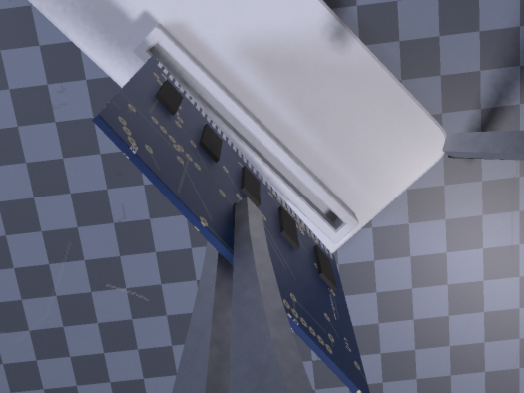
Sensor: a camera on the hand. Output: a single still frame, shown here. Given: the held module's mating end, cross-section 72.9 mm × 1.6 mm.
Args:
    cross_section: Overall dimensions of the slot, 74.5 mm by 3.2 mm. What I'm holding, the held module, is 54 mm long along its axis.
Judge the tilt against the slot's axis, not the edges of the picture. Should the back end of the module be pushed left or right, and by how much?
Right, 2°
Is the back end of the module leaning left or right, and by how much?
Left, 2°
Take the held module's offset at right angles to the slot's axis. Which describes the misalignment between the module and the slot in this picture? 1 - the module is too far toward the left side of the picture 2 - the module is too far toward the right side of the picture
1
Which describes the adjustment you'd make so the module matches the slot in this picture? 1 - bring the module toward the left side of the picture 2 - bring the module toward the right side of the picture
2
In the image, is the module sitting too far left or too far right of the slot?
Left
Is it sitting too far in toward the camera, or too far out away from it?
Too far out away from it
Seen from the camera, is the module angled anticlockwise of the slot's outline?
No
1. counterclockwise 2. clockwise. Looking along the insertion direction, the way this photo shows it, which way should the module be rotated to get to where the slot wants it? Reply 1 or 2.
1
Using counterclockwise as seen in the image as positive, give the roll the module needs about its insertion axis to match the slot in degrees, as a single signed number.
5
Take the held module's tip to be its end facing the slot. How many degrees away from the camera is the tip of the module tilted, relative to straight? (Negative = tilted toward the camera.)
-2°
